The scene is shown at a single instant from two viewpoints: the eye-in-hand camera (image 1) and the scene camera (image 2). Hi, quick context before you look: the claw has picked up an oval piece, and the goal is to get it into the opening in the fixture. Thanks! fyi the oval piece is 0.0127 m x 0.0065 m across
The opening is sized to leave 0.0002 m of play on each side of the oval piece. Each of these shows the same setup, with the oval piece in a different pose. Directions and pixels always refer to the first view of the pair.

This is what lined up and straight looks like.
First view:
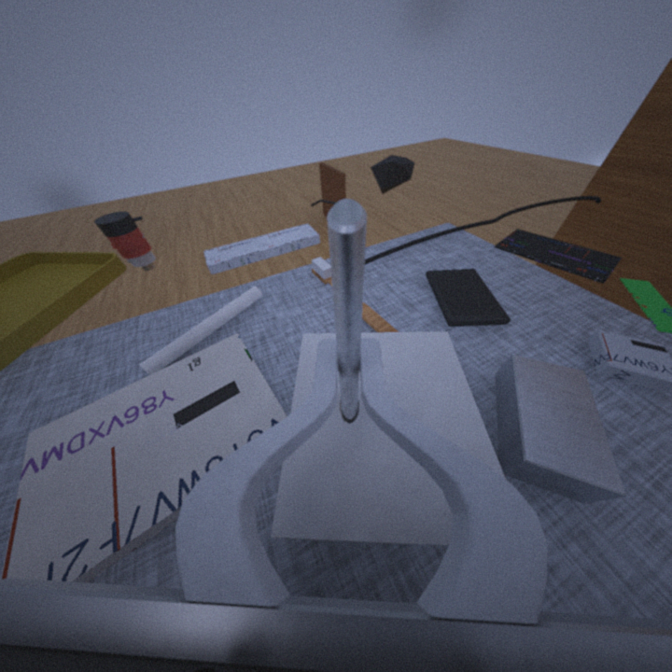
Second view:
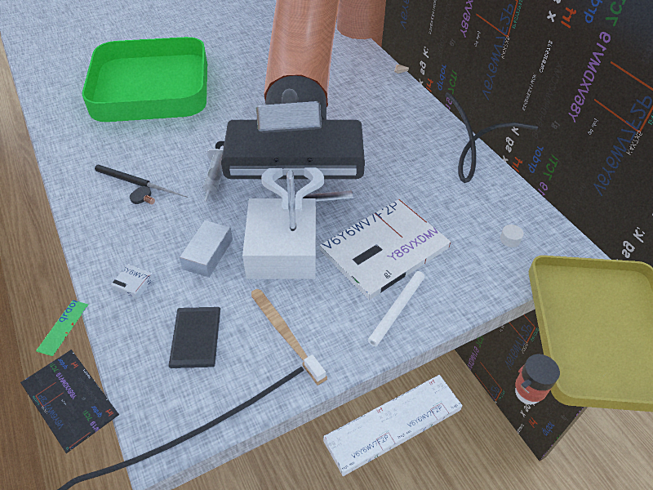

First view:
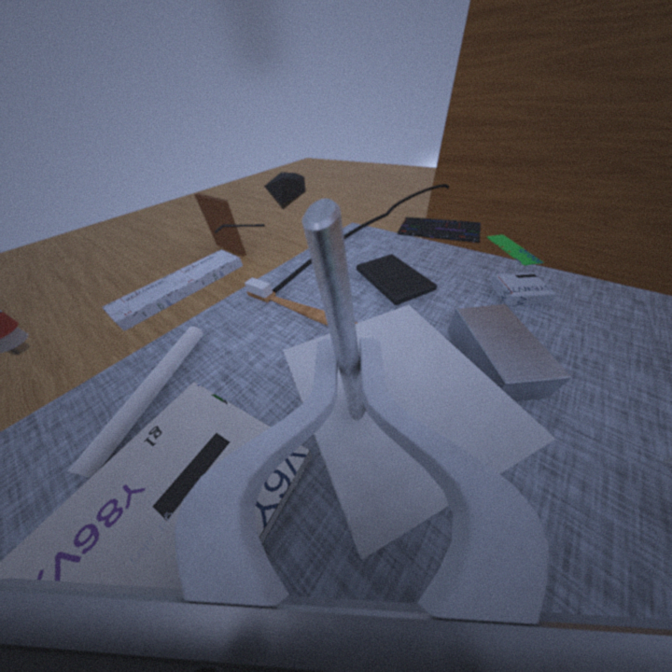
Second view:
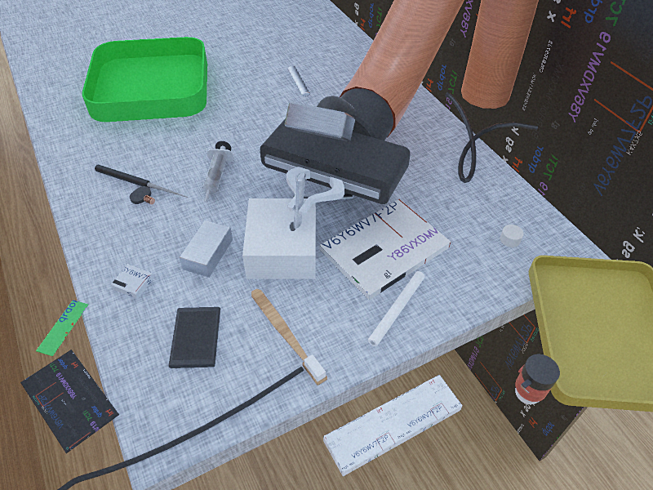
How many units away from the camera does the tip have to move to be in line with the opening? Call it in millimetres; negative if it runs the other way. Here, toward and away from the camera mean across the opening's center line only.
3.6
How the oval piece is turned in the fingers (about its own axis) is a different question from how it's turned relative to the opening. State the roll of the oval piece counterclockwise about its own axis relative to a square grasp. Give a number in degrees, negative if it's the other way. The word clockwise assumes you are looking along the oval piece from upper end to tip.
-2
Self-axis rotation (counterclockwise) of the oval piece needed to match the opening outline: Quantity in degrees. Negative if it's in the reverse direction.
27
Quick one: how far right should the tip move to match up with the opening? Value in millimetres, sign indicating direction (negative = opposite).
3.1
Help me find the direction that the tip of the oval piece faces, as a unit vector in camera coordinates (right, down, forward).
[0.16, 0.68, 0.71]

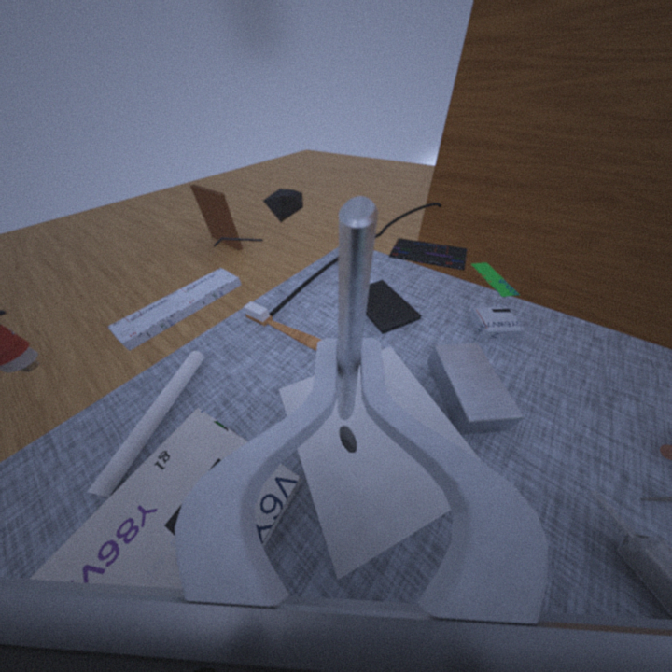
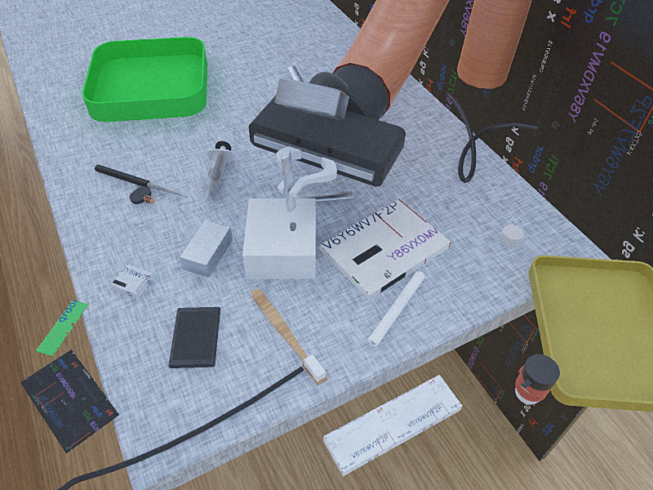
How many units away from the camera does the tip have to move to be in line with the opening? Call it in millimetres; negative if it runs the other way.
-2.8
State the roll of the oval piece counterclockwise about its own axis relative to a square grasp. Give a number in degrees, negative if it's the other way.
-6
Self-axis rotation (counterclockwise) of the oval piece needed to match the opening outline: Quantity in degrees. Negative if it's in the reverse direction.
32
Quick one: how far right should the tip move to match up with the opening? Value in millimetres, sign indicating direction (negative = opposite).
1.0
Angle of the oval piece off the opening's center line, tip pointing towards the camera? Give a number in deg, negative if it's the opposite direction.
1
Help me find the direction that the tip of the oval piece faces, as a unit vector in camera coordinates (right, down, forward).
[0.01, 0.68, 0.73]

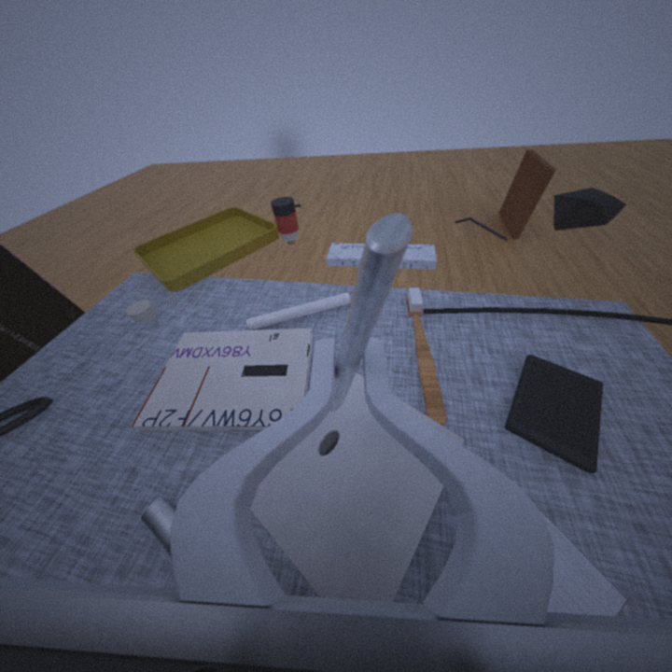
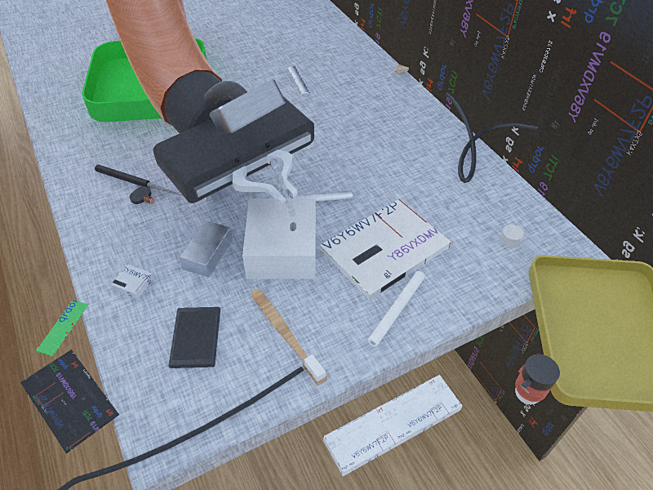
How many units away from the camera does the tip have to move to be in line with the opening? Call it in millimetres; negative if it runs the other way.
-6.8
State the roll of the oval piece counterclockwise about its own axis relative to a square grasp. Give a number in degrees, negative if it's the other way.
-26
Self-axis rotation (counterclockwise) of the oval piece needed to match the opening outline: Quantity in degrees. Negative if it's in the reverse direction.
-12
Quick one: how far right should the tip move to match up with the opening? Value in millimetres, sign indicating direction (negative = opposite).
-7.7
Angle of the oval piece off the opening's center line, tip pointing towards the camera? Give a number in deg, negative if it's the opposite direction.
-6
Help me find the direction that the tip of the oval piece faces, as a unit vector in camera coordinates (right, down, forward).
[-0.11, 0.58, 0.80]
